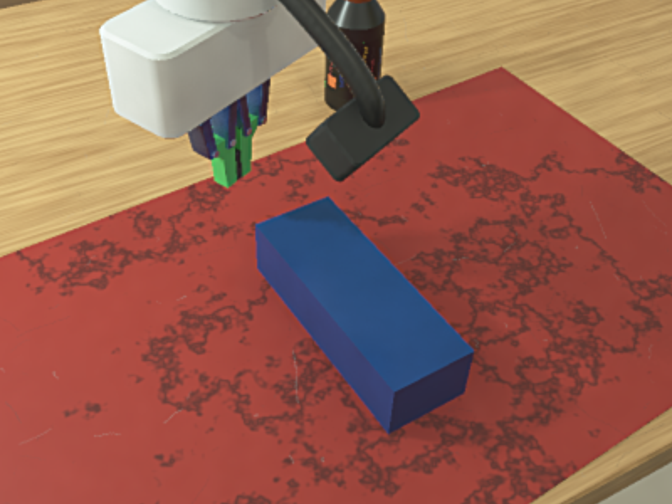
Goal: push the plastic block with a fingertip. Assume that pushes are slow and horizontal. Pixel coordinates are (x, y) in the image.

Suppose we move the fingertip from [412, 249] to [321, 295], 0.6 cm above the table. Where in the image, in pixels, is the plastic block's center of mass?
[356, 305]

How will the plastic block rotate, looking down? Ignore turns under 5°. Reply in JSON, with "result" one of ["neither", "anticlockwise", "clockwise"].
{"result": "anticlockwise"}
